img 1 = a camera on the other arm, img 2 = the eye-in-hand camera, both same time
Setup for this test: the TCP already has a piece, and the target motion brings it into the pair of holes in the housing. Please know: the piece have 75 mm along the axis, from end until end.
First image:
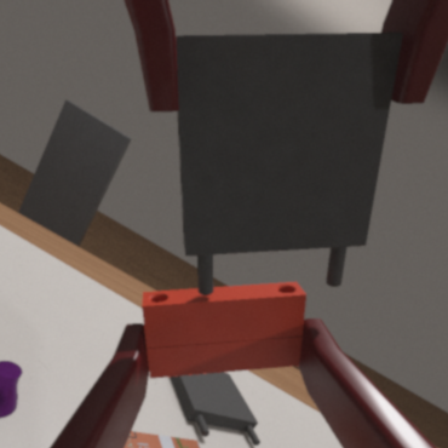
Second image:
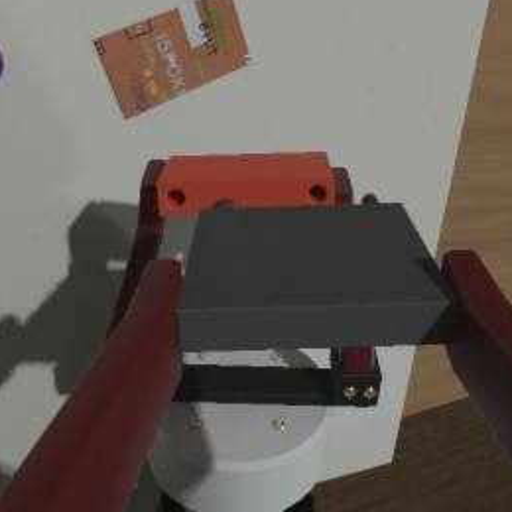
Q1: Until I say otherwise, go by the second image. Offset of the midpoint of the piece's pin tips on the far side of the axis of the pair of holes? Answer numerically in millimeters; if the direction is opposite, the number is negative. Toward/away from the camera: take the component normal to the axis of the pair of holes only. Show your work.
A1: The second image: leading end at [297, 202], pair of holes at [246, 196]
The first image: leading end at [270, 288], pair of holes at [223, 293]
Let g be the gap along the axis, d the offset away from the second image's camera, and s the offset to the right in the second image
s ≈ 16.7 mm
In the second image it looks 0.6 mm out along the axis: 0.34 g + 0.93 d - 0.11 s = 0.6
In the first image it looks 1.6 mm out along the axis: 0.9 g - 0.43 d + 0.07 s = 1.6
Solving: g = 1.5 mm, d = 2.1 mm
=> 2.1

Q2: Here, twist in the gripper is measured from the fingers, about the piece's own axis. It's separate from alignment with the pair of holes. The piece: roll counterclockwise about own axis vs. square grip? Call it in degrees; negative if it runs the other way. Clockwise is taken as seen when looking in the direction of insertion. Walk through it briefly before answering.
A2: Across its leading end, its midline runs from [218, 204] to [377, 200]
Square in the fingers, that would run from [218, 204] to [377, 200]
So it's rolled about 0°
=> 0

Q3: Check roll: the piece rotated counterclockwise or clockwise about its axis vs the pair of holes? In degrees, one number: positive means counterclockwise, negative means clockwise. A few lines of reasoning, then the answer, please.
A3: Across its leading end, its midline runs from [218, 204] to [377, 200]
Matched to the pair of holes, that would run from [218, 204] to [377, 200]
So it's rolled about 0°
=> 0
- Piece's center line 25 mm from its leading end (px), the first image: [274, 219]
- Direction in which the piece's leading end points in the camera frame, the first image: [0.02, 0.89, 0.45]
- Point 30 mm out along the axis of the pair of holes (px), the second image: [243, 233]
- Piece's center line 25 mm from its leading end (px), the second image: [302, 233]
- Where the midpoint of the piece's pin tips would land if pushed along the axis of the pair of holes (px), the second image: [297, 200]
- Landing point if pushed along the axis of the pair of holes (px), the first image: [270, 292]
